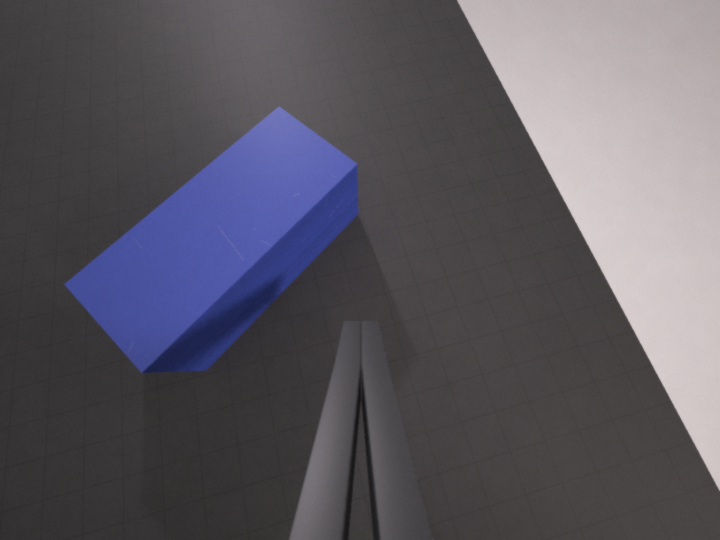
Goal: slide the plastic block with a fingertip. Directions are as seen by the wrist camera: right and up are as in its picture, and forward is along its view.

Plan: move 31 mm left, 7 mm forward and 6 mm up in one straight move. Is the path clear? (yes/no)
yes

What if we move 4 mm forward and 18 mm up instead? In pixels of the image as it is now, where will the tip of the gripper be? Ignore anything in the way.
[361, 294]

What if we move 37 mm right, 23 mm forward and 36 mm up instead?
[438, 253]

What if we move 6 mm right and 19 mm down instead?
[375, 387]

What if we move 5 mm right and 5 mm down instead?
[372, 352]

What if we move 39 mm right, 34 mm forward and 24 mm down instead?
[436, 369]

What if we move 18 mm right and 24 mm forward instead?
[397, 327]
